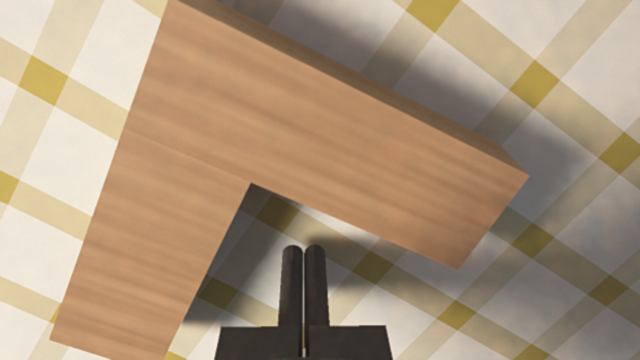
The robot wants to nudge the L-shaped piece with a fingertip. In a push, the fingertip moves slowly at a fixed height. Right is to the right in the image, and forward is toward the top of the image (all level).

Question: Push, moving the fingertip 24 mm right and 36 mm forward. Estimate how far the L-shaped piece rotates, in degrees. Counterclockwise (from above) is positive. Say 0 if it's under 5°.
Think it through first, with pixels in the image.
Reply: The push goes from (303, 271) to (398, 149).
In the image, it goes mostly up.
The center of mass is at (249, 186). Projected to the push's height, it's at (251, 177).
The push's line passes right of the center of mass.
Pushing up, right of the center of mass, turns it counterclockwise.
Answer: 25
